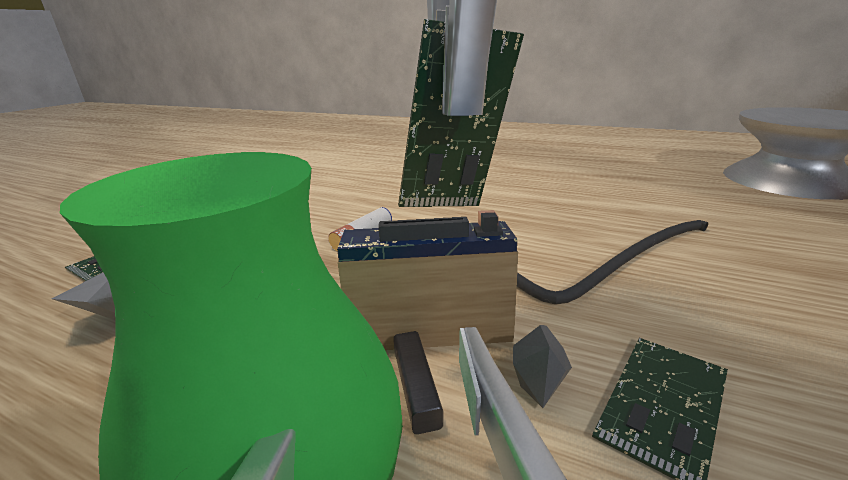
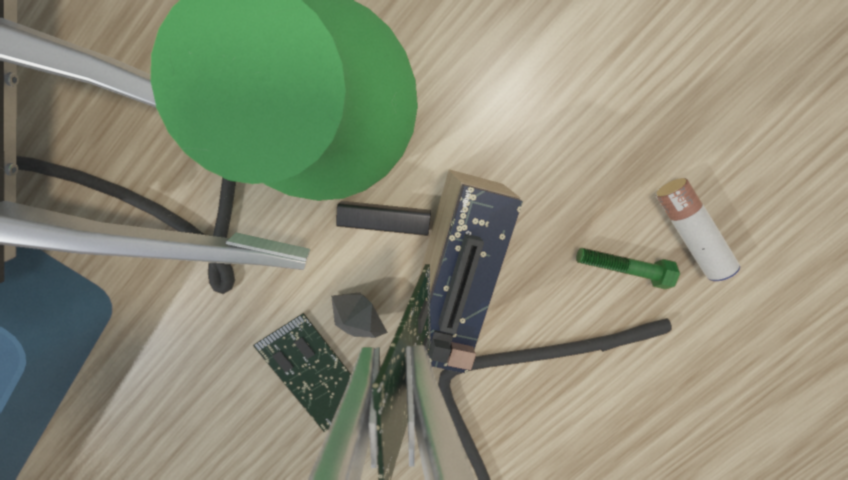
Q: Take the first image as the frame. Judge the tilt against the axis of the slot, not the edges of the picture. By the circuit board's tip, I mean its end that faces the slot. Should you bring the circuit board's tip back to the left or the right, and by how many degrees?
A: The right, 11°
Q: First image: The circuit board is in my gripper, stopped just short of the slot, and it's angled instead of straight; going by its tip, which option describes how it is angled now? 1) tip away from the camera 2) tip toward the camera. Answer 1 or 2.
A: 1
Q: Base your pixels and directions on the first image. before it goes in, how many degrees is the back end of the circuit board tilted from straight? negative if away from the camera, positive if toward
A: +12°
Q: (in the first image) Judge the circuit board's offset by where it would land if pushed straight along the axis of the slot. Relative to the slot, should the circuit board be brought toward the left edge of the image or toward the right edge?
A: It should be brought toward the left edge.
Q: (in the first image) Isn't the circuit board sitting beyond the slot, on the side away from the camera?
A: No
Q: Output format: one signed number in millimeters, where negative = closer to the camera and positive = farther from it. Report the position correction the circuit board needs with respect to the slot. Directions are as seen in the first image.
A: 11.6
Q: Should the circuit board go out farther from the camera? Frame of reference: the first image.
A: Yes
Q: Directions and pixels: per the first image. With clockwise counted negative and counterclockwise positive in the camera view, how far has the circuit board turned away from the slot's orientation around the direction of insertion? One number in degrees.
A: +15°
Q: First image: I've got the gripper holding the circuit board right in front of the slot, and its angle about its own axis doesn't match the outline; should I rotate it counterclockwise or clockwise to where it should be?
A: Rotate it 15° clockwise.
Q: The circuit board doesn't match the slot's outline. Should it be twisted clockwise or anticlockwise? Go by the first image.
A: clockwise
